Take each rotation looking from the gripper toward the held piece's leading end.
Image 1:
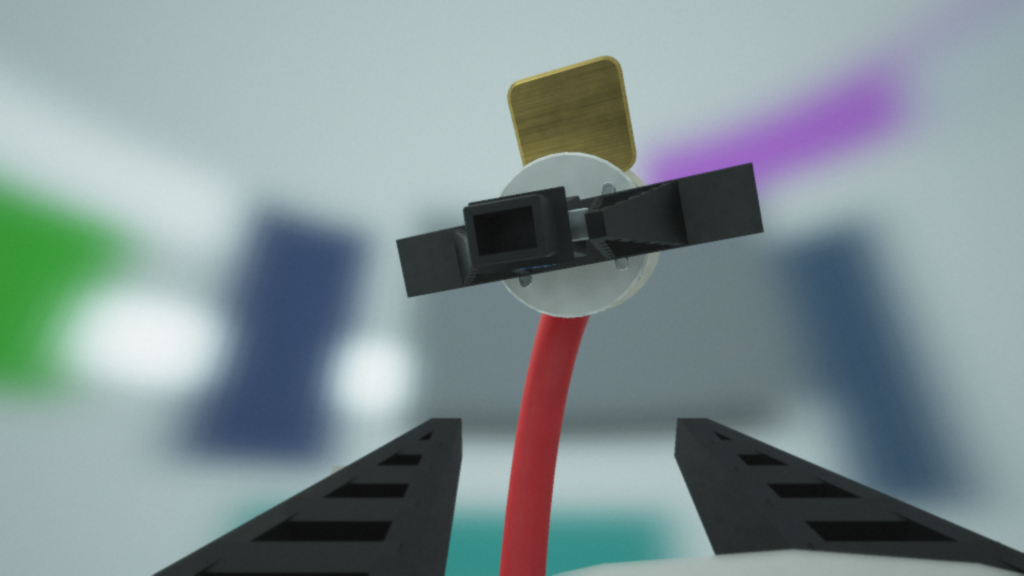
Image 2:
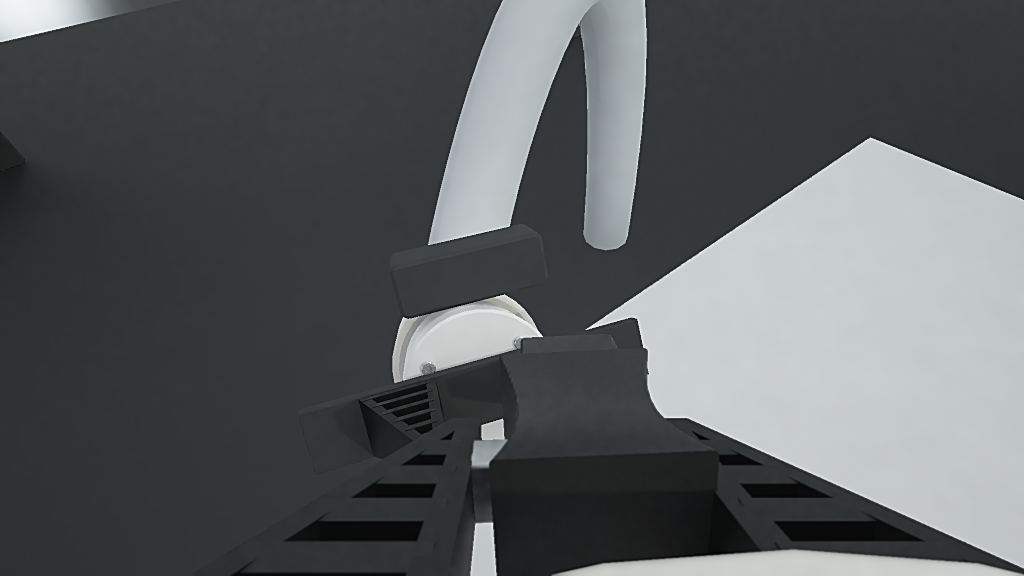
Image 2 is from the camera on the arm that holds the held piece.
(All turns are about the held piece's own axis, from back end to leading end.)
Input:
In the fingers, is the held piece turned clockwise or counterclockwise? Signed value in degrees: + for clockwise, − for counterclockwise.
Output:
-3
